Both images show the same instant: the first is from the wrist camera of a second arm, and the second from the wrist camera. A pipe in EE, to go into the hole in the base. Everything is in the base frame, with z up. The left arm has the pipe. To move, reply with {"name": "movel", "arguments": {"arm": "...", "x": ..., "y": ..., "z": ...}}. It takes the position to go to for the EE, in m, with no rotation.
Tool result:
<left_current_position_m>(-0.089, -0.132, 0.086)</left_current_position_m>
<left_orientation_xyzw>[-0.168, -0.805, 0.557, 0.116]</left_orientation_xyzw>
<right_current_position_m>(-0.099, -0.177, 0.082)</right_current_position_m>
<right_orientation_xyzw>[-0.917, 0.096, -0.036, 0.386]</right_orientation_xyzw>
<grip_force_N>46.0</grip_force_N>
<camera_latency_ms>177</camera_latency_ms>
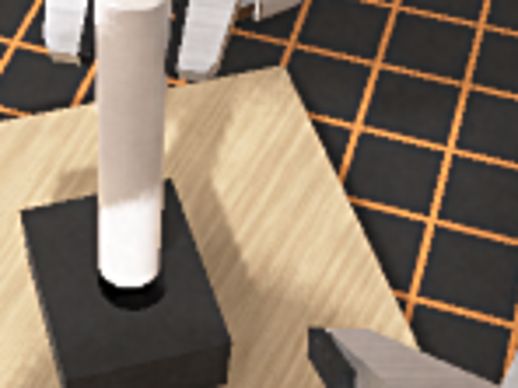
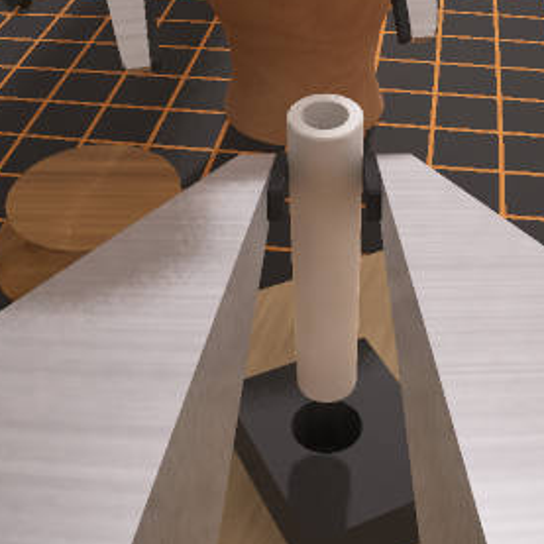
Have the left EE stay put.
{"name": "movel", "arguments": {"arm": "left", "x": -0.089, "y": -0.132, "z": 0.086}}
